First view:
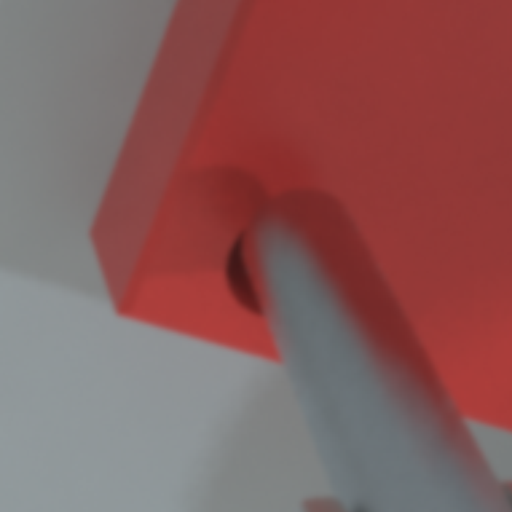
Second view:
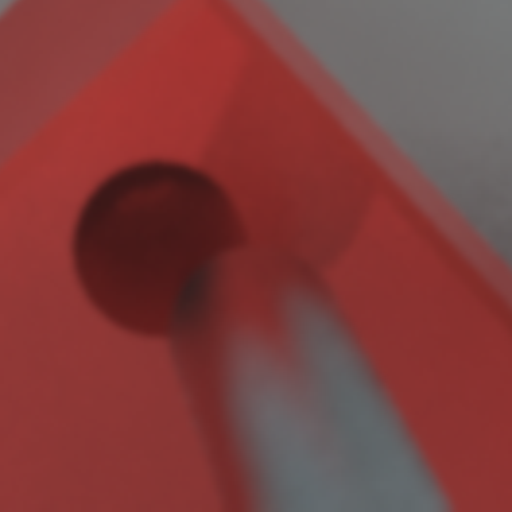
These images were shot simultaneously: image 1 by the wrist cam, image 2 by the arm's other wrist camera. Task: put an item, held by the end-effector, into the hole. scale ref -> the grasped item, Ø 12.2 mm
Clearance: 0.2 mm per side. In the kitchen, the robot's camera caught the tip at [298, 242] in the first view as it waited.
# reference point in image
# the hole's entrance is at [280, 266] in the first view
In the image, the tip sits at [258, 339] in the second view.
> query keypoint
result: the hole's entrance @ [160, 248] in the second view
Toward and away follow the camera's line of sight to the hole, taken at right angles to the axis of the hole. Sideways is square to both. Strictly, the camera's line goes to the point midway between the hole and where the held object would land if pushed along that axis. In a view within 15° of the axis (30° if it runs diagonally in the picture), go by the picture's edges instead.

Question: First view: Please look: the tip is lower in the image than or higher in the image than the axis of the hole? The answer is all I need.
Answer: higher

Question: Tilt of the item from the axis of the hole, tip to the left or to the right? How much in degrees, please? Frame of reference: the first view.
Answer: 2° right

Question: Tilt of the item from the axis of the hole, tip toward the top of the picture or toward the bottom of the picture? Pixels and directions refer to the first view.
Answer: up

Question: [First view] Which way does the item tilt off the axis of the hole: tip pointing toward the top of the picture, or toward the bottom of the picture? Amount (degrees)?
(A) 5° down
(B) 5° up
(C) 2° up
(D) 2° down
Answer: C
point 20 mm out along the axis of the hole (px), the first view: [318, 328]
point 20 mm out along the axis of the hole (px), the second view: [204, 366]
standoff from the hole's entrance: 9 mm
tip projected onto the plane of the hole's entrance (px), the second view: [235, 285]
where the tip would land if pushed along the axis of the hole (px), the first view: [281, 216]

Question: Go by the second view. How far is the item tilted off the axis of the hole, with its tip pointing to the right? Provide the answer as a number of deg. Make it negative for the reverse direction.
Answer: 0
